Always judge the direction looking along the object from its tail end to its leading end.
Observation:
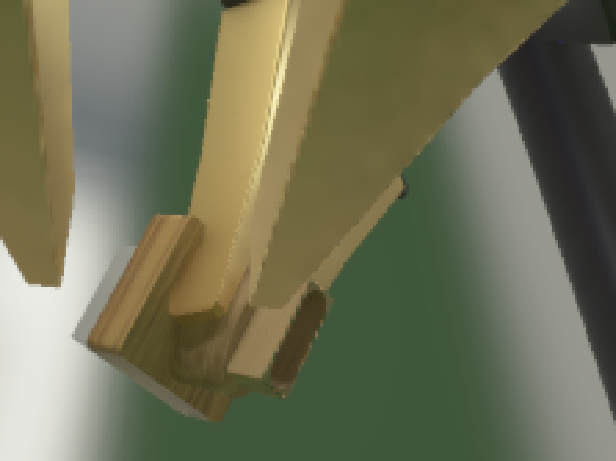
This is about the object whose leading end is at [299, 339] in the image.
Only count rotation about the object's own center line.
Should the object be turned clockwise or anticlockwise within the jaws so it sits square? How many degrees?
12° anticlockwise
